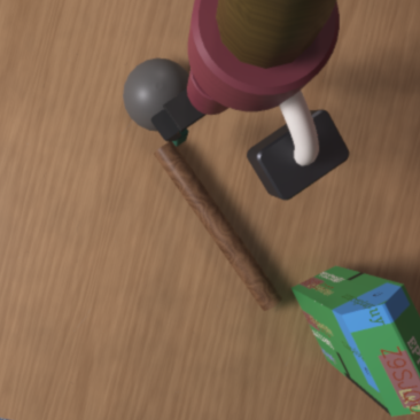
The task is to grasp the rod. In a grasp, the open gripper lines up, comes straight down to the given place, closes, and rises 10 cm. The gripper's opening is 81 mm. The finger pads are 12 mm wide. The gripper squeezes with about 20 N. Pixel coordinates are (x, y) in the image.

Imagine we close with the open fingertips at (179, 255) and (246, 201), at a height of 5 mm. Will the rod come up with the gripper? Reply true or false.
true
